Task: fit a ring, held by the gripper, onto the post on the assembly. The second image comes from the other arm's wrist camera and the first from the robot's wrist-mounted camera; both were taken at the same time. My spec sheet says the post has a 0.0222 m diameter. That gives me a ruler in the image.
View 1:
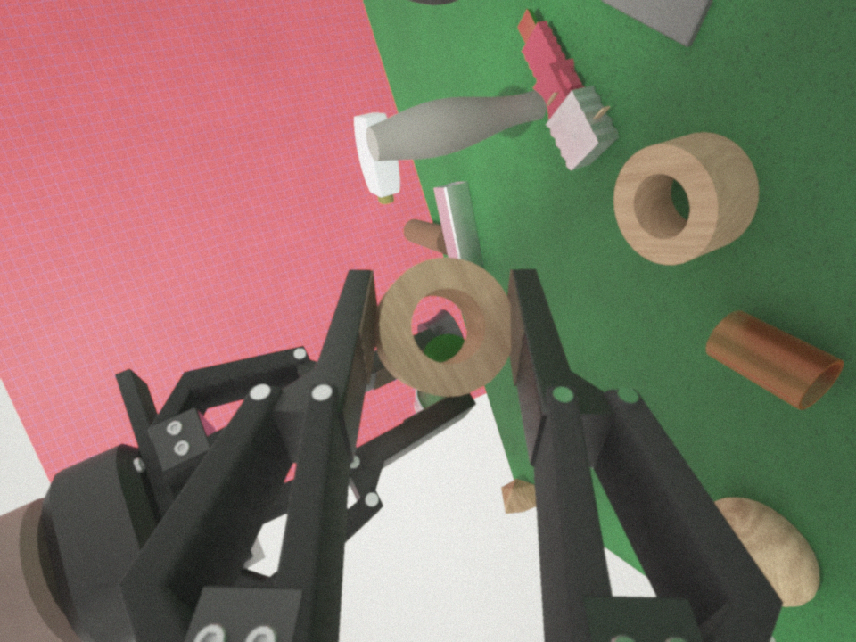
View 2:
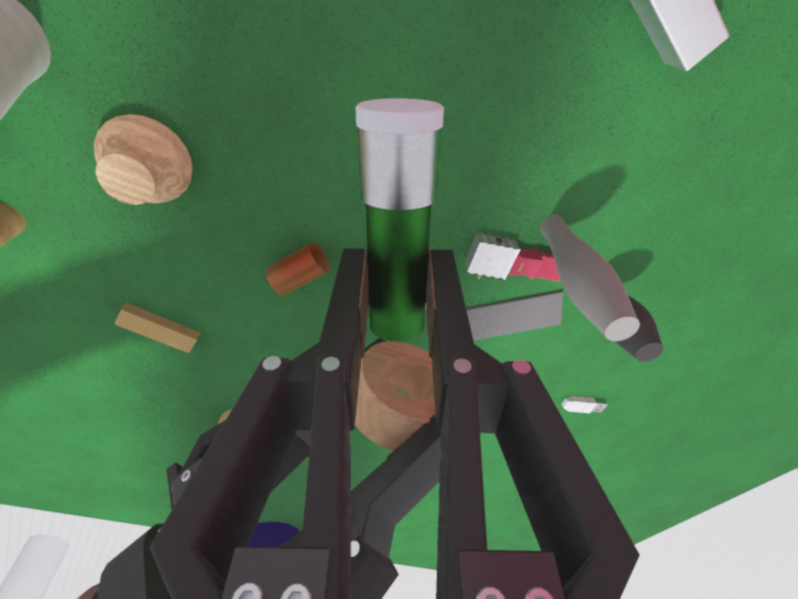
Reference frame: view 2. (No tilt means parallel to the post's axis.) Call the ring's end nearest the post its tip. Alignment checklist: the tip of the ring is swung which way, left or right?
right
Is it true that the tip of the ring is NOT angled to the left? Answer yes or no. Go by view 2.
yes
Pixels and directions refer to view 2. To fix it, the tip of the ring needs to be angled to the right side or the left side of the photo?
It needs to be angled to the left side.
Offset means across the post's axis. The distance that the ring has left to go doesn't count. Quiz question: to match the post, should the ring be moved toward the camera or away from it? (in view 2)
Away from it
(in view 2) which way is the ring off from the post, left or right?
right
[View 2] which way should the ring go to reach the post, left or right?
left
